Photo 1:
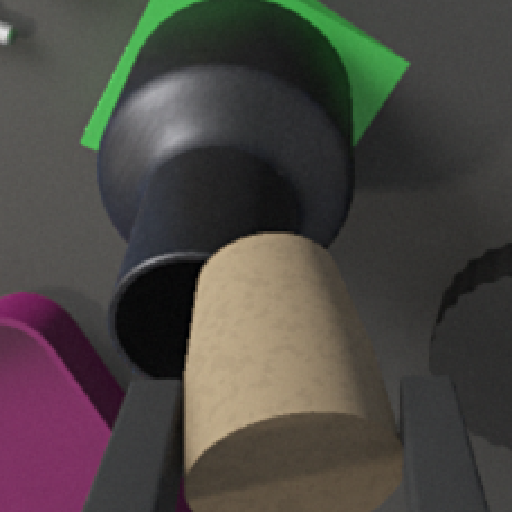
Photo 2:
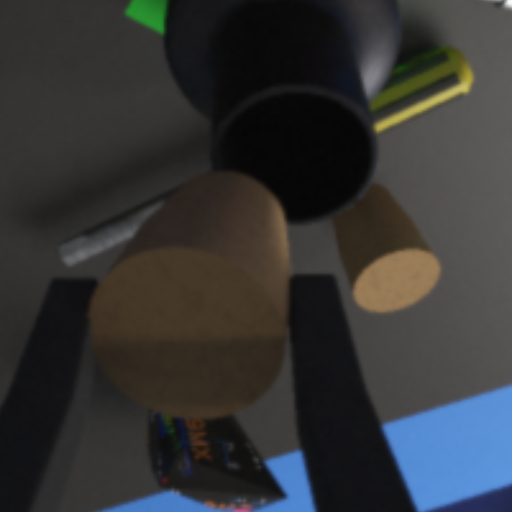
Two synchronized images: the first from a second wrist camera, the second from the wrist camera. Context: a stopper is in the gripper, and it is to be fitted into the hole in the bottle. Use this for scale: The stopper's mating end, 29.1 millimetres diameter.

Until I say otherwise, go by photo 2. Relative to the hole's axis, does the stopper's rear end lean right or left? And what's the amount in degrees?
left, 8°
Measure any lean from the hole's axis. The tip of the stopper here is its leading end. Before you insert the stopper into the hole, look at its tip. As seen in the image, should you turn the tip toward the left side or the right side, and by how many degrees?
The left side, 8 degrees
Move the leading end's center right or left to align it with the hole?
right
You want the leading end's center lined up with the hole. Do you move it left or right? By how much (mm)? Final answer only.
right, 13.9 mm
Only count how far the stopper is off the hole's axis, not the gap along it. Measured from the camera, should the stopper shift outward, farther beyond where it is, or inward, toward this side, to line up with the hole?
Inward
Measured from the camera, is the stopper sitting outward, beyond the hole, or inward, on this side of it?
Outward
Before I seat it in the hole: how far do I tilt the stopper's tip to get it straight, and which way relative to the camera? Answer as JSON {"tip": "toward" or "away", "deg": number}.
{"tip": "toward", "deg": 11}
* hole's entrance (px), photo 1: (198, 328)
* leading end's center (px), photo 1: (268, 284)
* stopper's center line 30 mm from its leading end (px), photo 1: (290, 433)
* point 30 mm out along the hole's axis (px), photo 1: (174, 452)
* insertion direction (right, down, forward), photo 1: [-0.01, -0.54, 0.84]
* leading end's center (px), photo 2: (225, 226)
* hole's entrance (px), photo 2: (295, 159)
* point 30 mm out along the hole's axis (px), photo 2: (306, 262)
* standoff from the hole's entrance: 4.3 mm
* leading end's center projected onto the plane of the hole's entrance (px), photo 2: (225, 213)
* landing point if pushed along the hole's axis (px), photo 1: (270, 270)
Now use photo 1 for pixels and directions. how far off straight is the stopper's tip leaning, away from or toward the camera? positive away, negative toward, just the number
-9°
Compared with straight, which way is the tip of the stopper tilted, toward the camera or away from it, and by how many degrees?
Toward the camera, 9°
